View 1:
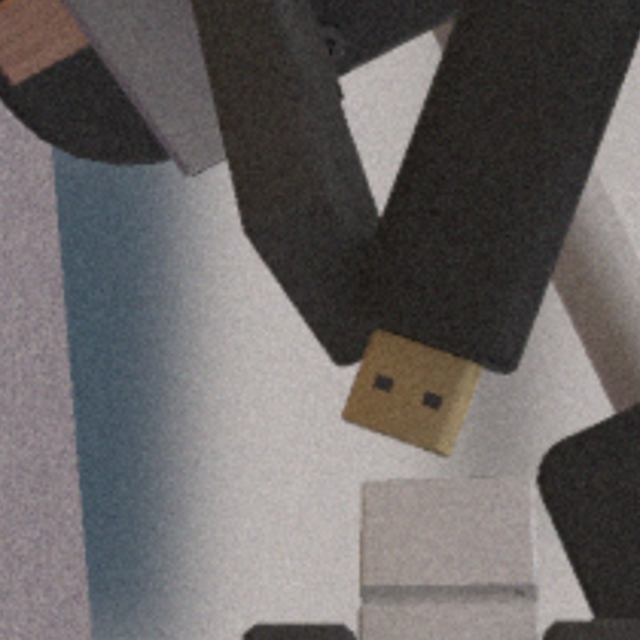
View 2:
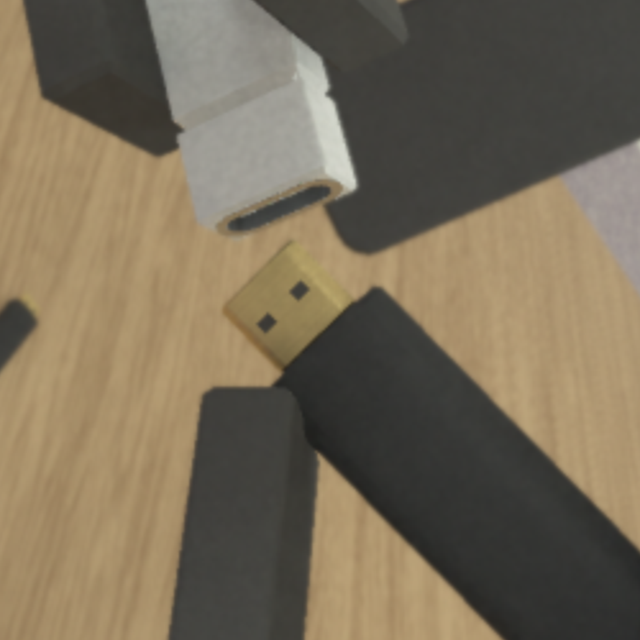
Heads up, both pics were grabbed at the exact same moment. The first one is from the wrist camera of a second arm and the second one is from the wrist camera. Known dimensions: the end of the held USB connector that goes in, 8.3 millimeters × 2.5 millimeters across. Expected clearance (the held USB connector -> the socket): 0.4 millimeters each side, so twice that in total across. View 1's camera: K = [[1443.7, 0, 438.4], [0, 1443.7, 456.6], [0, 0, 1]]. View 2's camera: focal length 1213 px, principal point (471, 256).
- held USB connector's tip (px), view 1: (394, 439)
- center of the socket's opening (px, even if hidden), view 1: (447, 495)
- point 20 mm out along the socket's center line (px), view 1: (444, 262)
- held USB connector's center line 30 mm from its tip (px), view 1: (543, 40)
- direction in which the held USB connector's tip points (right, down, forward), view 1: [-0.35, 0.94, -0.04]
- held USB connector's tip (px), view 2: (256, 274)
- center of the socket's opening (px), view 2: (278, 208)
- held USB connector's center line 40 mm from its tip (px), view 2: (612, 635)
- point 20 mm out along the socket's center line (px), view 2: (342, 453)
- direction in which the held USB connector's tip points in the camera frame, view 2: [-0.70, -0.71, -0.03]
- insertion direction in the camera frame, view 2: [-0.28, -0.90, 0.33]
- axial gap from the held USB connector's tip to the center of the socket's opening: 4.0 mm
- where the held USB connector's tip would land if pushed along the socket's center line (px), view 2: (245, 229)
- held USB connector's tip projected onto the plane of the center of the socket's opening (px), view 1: (394, 489)
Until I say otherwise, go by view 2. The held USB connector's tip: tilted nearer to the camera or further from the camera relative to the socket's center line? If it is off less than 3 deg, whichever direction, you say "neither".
nearer
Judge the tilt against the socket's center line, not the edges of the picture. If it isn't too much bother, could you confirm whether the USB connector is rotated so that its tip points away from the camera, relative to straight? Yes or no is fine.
No
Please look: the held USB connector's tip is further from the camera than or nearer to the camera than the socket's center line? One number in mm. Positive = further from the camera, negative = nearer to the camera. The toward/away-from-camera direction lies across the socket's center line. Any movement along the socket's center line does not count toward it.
2.4
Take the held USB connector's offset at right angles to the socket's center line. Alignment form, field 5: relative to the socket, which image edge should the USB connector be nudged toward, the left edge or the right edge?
Right edge
